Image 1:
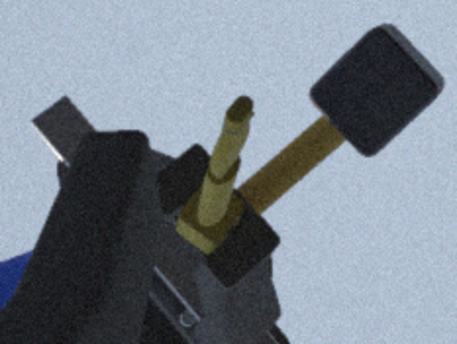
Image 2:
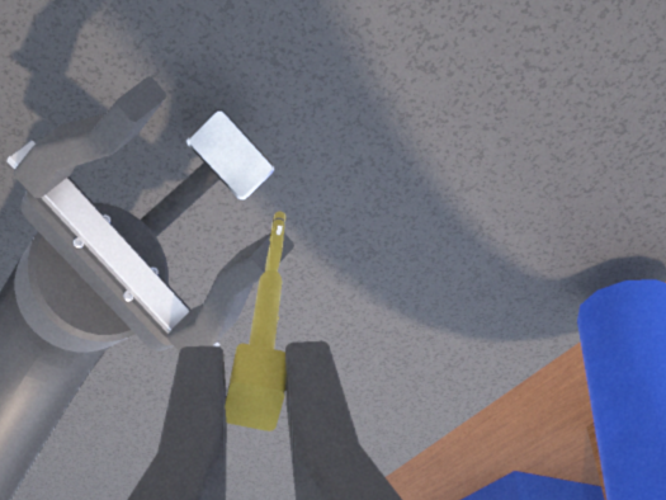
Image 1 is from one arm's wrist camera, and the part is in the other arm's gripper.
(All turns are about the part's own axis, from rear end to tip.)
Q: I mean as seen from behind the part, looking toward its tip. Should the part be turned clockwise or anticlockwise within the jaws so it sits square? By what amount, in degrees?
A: 11.6° anticlockwise
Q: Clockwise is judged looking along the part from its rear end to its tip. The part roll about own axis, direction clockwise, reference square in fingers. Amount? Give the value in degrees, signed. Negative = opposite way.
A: +11.6
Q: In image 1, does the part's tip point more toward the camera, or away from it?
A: Toward
